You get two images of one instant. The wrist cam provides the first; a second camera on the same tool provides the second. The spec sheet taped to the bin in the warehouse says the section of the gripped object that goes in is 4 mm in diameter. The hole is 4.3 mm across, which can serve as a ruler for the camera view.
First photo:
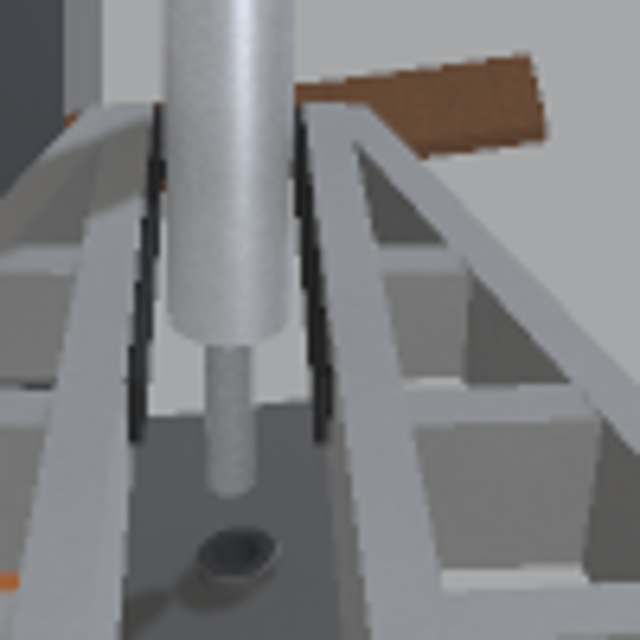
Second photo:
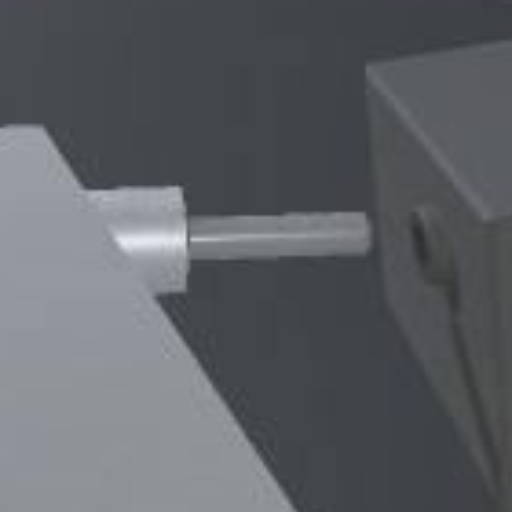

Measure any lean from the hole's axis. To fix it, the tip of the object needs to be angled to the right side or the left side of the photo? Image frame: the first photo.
It needs to be angled to the right side.
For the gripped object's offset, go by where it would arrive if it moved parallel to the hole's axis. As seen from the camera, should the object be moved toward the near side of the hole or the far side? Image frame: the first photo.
near
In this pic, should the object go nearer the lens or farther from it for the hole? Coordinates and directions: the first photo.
Nearer
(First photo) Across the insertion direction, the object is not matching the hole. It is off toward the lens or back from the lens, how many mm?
Back from the lens, 4.6 mm.
